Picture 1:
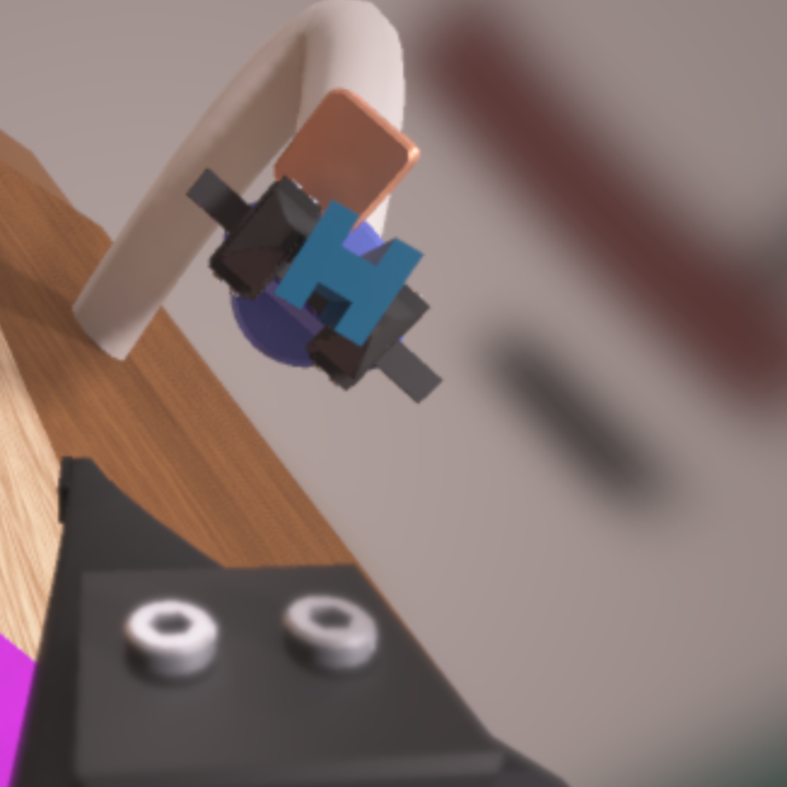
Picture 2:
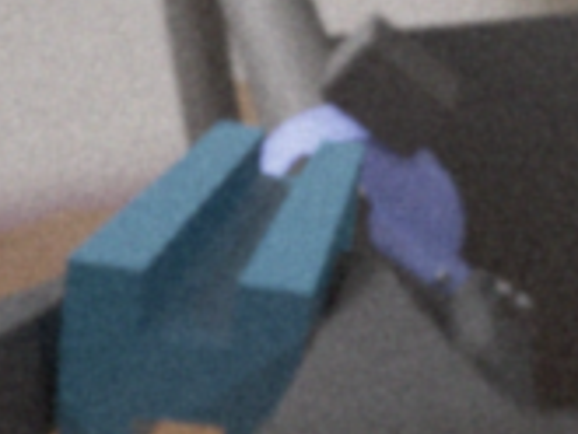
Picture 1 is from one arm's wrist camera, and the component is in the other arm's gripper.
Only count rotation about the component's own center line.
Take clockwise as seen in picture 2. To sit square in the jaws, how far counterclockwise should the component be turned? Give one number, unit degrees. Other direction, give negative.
+10

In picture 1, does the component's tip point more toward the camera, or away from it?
toward

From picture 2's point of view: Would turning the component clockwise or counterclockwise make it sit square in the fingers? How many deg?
counterclockwise, 10°
